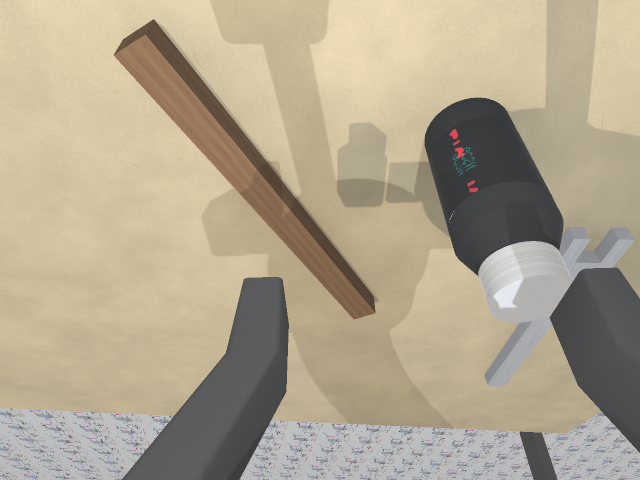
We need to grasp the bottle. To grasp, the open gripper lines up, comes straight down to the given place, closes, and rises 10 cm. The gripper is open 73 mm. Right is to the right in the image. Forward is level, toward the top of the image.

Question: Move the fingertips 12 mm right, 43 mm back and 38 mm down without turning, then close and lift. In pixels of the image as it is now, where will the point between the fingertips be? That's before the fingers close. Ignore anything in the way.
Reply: [420, 281]

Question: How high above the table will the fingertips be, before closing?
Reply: 74 mm

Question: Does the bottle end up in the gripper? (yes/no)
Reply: no

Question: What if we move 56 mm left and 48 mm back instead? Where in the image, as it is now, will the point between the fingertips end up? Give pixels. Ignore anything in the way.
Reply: [237, 381]

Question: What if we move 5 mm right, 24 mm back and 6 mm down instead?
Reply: [425, 326]

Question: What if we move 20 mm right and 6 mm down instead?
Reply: [493, 280]
